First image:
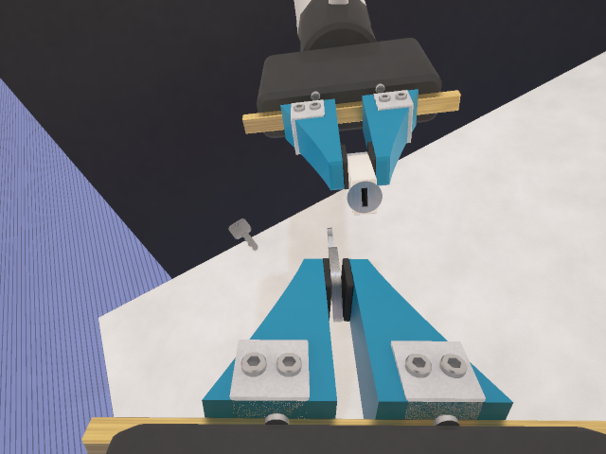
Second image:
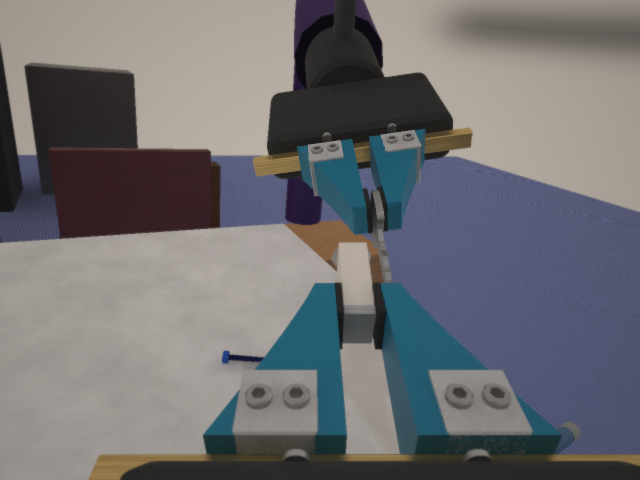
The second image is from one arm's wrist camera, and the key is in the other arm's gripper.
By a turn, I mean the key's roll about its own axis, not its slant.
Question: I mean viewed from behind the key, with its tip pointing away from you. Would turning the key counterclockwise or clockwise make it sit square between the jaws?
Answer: Clockwise

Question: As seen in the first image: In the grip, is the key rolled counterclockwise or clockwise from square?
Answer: Counterclockwise
